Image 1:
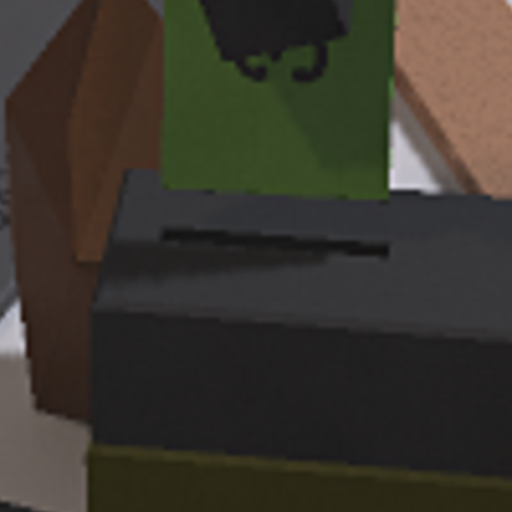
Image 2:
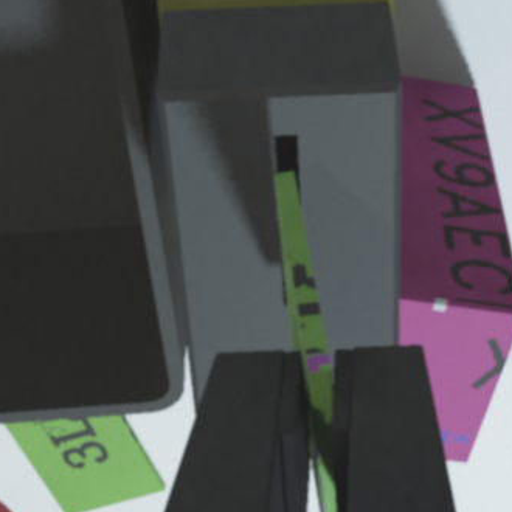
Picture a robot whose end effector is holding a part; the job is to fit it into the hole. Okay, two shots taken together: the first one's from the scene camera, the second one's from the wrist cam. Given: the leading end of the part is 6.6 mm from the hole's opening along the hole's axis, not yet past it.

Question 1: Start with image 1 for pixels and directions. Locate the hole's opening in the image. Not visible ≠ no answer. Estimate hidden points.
(274, 242)
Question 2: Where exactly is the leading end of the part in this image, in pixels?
(275, 191)
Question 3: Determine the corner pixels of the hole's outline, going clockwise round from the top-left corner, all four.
(162, 226), (390, 244), (388, 258), (158, 240)
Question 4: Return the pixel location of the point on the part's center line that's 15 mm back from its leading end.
(278, 65)
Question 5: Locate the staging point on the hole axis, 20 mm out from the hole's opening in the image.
(277, 83)
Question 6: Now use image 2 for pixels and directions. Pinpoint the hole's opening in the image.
(290, 224)
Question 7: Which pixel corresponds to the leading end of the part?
(292, 259)
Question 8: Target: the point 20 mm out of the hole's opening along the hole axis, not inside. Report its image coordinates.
(295, 337)
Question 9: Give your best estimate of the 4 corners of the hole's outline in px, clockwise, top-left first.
(273, 135), (297, 134), (305, 305), (283, 306)
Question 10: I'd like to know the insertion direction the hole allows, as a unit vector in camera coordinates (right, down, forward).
[-0.06, -0.68, 0.73]
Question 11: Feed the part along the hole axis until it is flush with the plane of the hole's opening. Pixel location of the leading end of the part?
(290, 224)
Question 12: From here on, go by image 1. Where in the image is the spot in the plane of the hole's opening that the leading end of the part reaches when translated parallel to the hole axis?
(274, 242)
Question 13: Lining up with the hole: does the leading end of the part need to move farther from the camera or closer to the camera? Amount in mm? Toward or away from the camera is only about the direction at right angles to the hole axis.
0.0 mm
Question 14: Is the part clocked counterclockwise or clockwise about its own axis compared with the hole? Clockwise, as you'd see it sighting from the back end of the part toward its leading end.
Counterclockwise
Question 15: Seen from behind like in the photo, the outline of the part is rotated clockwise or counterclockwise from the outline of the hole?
counterclockwise
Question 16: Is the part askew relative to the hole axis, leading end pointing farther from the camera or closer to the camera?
Closer
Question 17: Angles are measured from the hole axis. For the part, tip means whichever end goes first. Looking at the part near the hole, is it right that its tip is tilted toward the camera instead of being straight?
Yes
